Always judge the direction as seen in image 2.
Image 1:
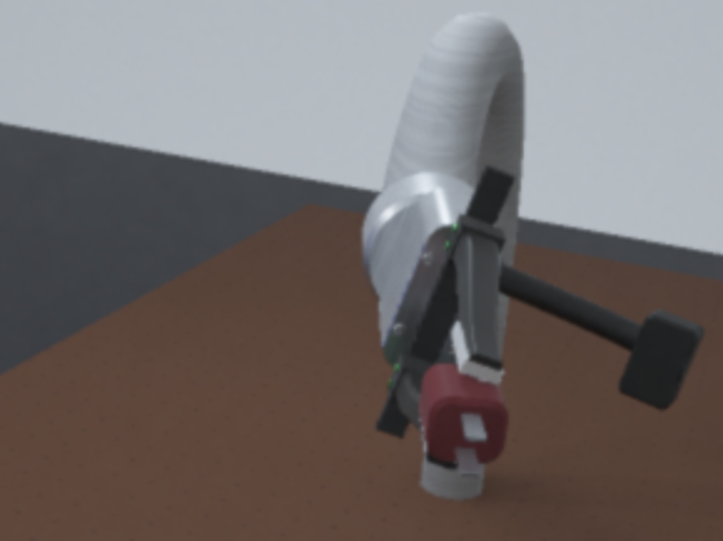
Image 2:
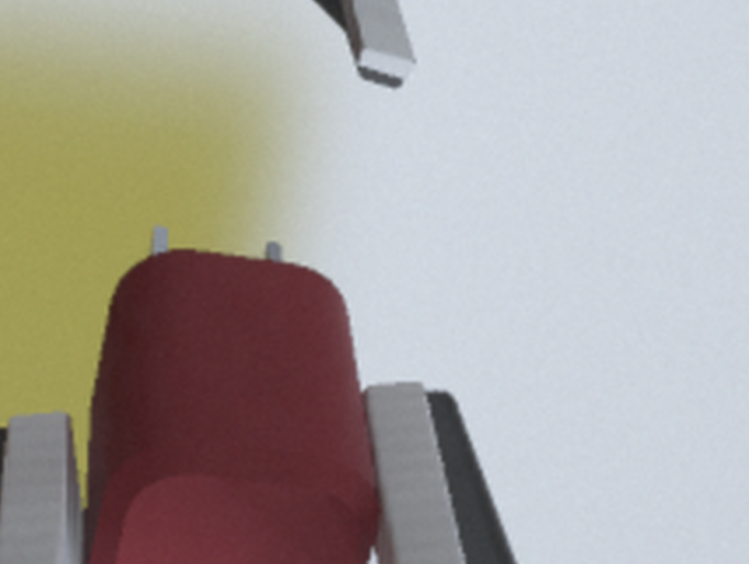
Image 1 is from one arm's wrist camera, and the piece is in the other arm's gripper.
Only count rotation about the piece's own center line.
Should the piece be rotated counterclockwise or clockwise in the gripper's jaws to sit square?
Counterclockwise

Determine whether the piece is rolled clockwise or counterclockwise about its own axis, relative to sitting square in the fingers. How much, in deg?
Clockwise, 15°
